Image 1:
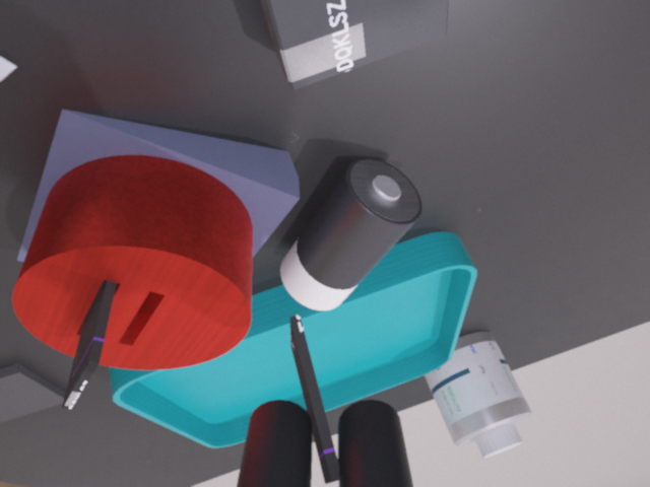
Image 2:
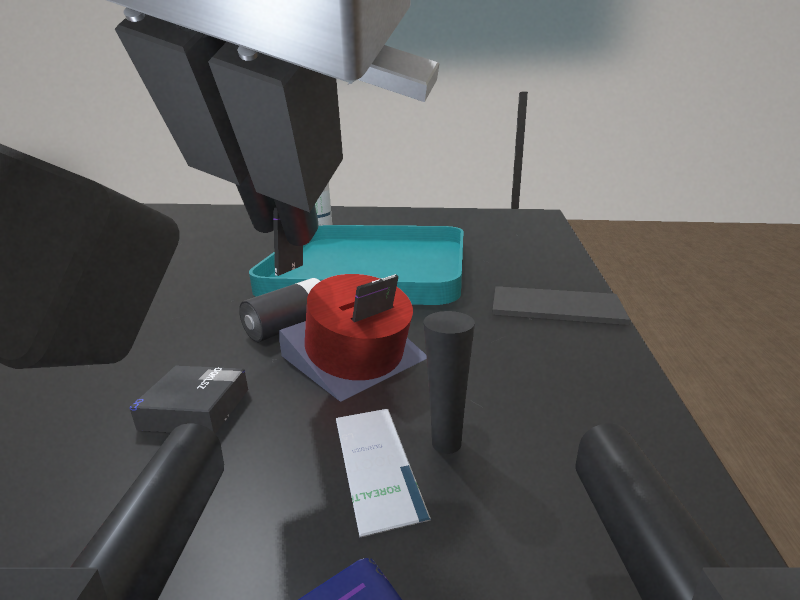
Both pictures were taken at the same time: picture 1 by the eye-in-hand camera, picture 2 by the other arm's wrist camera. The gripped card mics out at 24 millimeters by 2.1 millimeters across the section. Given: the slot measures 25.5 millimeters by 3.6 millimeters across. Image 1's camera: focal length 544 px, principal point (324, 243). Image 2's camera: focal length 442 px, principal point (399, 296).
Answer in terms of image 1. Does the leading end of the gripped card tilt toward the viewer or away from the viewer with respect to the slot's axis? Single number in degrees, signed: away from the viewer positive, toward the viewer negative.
-13
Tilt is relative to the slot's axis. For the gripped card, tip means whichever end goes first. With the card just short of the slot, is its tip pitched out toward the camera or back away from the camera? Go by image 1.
Out toward the camera
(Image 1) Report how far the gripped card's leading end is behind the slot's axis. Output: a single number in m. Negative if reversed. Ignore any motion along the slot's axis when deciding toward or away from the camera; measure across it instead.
-0.0138
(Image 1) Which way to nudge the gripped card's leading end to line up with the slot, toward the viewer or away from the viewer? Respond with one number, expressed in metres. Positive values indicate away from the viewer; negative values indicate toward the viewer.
+0.0138
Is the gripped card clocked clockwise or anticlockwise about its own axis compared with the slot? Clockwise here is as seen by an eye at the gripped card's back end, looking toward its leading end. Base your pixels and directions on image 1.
anticlockwise
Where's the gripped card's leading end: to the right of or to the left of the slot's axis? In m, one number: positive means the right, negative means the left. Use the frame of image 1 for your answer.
+0.0353
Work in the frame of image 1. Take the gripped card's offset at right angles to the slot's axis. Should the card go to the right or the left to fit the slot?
It should go to the left.
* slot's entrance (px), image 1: (140, 320)
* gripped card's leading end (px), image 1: (294, 331)
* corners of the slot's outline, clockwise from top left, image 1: (149, 291), (165, 295), (132, 345), (117, 343)
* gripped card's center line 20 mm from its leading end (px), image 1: (317, 421)
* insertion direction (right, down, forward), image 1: [-0.07, -0.77, 0.64]
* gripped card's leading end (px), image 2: (289, 270)
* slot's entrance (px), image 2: (361, 301)
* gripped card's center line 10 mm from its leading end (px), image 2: (289, 250)
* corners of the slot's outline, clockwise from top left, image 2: (338, 307), (378, 293), (382, 297), (342, 311)
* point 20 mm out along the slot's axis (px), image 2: (366, 269)
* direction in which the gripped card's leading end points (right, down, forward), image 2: [-0.06, 0.95, 0.30]
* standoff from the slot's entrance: 0.0098 m
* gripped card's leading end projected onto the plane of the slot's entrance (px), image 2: (289, 286)
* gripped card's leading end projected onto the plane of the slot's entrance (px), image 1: (293, 295)
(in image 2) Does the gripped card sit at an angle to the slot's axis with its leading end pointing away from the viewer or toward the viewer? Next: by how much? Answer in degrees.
19° toward
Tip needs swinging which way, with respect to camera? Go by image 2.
Away from the camera.
